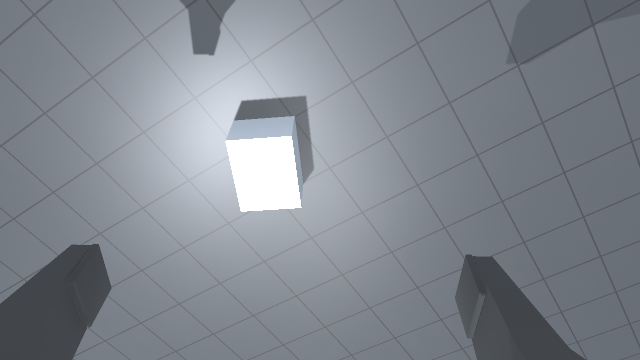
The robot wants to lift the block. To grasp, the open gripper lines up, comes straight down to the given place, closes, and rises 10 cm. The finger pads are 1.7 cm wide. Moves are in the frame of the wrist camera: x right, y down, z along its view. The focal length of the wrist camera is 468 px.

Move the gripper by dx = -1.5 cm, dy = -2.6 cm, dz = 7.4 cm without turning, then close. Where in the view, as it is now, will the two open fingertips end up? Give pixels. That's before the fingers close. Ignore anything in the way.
(146, 177) and (376, 184)

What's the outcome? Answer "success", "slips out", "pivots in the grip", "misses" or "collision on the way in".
success

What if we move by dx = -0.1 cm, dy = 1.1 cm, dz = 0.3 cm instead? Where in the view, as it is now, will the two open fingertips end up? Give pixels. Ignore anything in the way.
(108, 299) and (455, 309)

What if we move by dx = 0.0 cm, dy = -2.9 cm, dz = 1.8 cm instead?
(131, 167) and (442, 176)

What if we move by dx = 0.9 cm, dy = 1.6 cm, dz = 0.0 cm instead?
(136, 320) and (489, 331)

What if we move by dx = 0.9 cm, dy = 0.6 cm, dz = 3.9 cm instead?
(178, 263) and (452, 270)

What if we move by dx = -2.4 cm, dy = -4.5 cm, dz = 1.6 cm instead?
(55, 119) and (371, 128)

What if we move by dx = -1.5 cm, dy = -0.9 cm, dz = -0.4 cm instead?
(47, 238) and (410, 248)

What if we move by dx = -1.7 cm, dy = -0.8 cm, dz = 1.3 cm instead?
(71, 234) and (393, 243)

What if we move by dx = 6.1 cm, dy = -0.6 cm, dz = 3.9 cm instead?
(316, 229) and (592, 237)
